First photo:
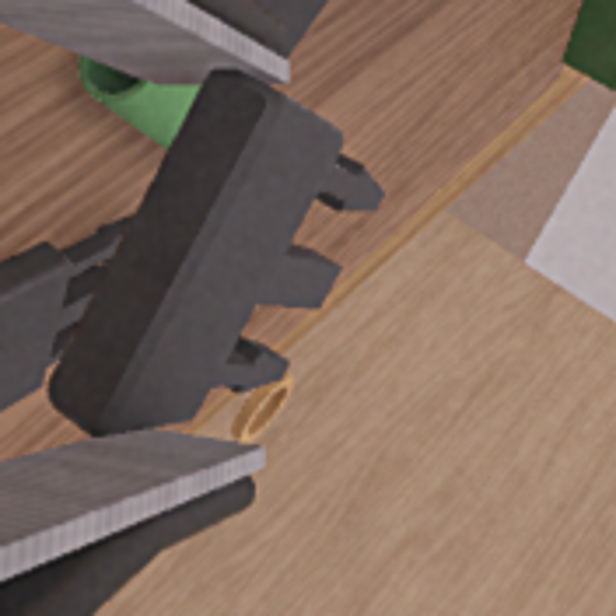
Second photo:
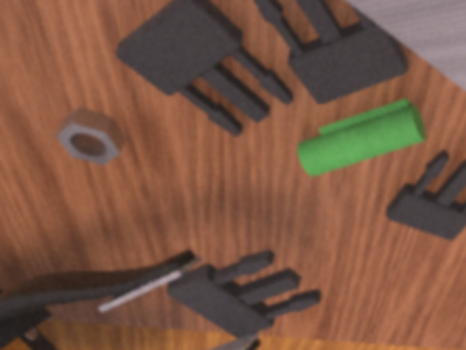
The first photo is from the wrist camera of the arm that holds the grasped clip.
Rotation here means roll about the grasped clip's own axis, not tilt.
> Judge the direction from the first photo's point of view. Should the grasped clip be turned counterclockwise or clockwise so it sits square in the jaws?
Counterclockwise

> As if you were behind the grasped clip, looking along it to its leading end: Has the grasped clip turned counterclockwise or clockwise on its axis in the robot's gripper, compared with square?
Clockwise

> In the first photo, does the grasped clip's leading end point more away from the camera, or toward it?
Away

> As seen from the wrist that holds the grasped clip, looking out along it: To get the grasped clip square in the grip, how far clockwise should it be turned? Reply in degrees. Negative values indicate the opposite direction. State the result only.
-26

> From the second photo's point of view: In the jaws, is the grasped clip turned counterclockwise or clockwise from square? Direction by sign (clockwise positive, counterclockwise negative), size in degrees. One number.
-26
